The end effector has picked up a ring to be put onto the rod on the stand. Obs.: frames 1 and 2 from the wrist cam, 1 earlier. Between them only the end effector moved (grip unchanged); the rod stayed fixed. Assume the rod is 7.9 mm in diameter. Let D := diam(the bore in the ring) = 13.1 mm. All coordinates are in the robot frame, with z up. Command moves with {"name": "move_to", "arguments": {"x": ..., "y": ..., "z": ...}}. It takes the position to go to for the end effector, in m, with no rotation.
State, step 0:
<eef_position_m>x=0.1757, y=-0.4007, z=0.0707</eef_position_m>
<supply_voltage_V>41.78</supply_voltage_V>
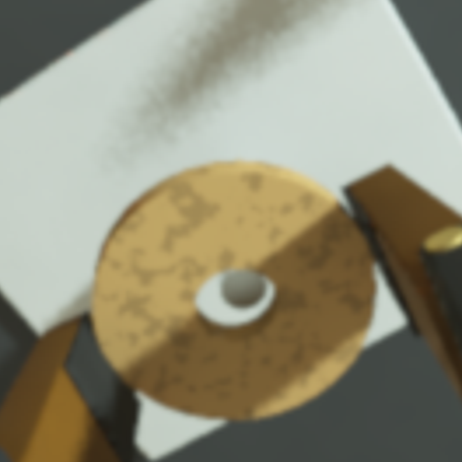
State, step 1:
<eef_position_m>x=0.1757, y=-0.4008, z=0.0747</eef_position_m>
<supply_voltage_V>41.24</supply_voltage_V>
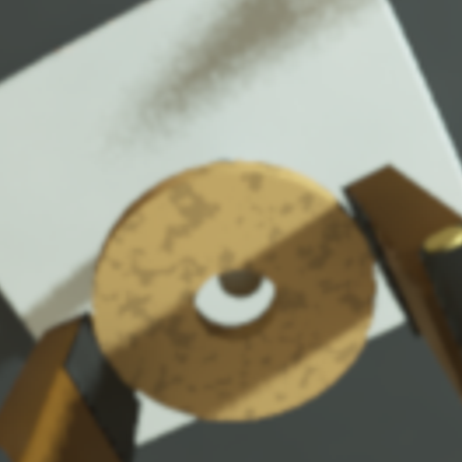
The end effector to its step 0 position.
{"name": "move_to", "arguments": {"x": 0.1757, "y": -0.4007, "z": 0.0707}}
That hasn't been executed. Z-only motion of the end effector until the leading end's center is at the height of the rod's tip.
{"name": "move_to", "arguments": {"x": 0.1757, "y": -0.4008, "z": 0.0687}}
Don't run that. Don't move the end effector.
{"name": "move_to", "arguments": {"x": 0.1757, "y": -0.4008, "z": 0.0747}}
